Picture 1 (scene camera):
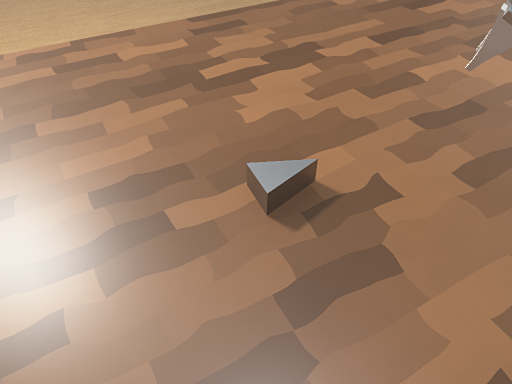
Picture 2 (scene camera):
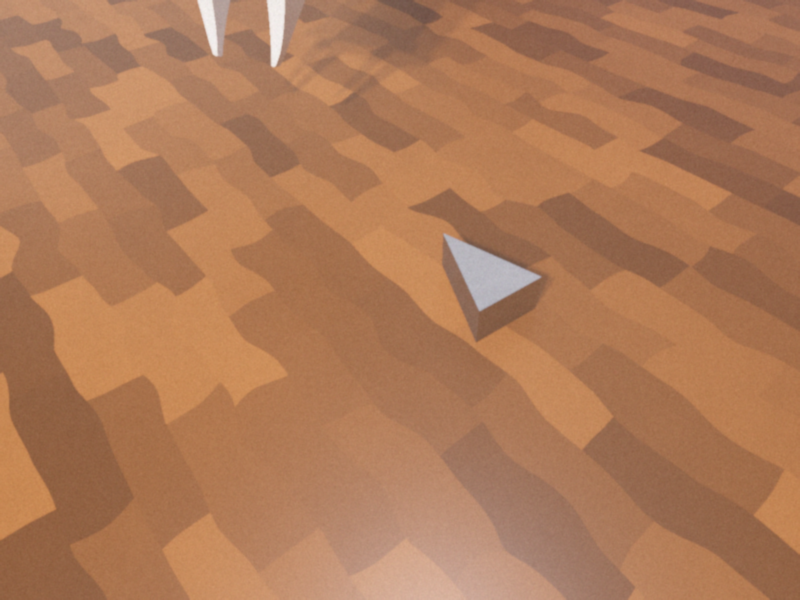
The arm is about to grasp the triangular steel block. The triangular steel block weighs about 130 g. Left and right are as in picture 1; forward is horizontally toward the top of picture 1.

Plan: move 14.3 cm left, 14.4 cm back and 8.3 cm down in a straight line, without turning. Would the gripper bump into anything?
Yes.
